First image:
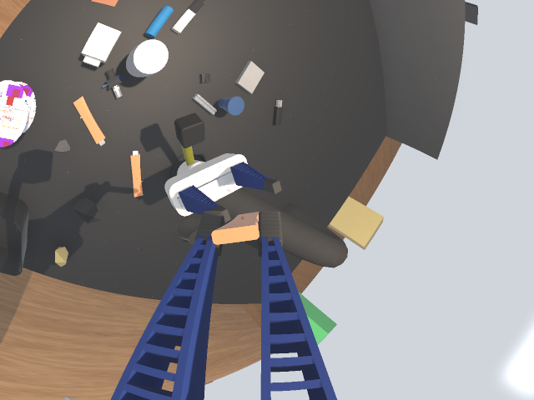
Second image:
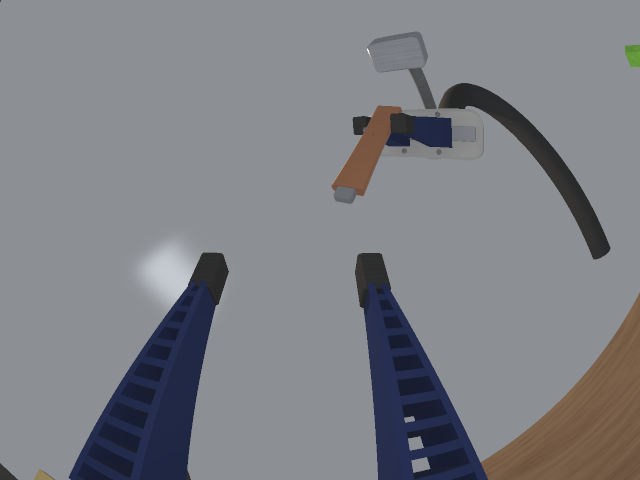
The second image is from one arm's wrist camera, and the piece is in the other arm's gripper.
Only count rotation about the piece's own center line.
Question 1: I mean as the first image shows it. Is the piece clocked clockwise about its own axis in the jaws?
no
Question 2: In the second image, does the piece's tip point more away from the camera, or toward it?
toward
